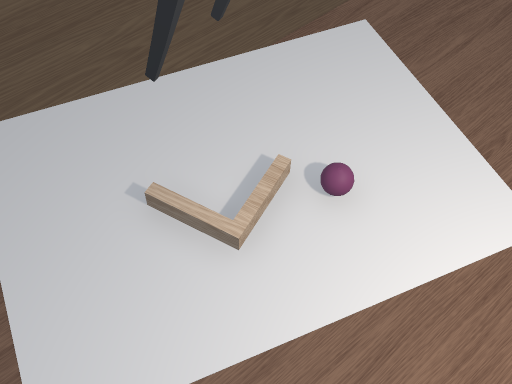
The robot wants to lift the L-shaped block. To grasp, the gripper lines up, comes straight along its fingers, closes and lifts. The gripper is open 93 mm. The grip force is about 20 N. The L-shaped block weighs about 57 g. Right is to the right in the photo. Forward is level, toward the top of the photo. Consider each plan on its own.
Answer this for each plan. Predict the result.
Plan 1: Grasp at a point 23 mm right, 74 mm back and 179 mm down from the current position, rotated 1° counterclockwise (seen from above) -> It's held firmly, and lifts cleanly.
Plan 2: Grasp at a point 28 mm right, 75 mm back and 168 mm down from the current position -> The fingers miss it, and close on air.
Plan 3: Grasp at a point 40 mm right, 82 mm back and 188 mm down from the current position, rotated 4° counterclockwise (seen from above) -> A finger hits the L-shaped block on the way in.
